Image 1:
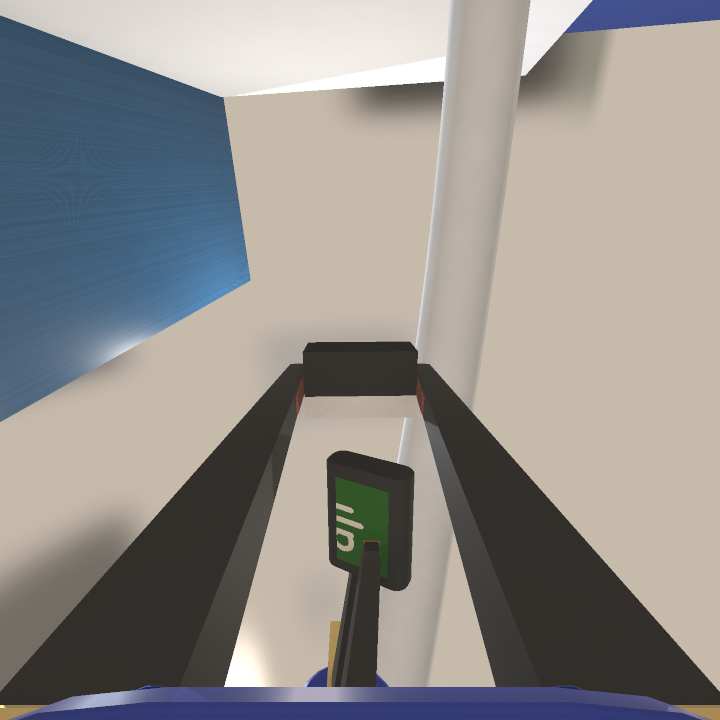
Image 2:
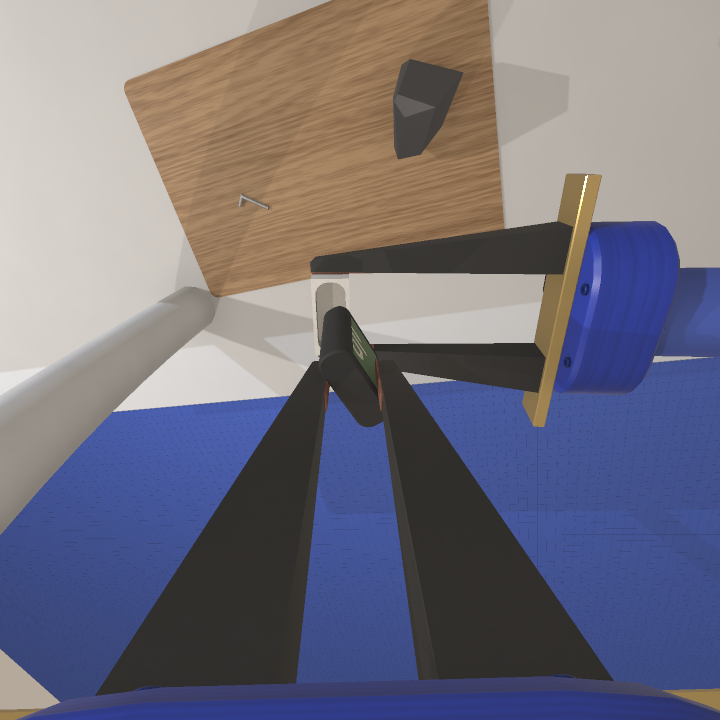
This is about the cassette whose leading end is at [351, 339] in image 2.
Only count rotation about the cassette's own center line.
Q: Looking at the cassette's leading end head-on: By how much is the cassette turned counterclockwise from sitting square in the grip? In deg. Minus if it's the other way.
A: -30
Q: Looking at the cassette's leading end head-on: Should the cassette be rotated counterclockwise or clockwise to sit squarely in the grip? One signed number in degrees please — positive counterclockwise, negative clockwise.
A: 30
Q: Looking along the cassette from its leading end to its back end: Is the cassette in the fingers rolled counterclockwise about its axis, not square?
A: No
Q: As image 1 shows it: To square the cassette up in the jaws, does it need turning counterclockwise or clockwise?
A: Counterclockwise
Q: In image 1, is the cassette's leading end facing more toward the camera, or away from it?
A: Toward
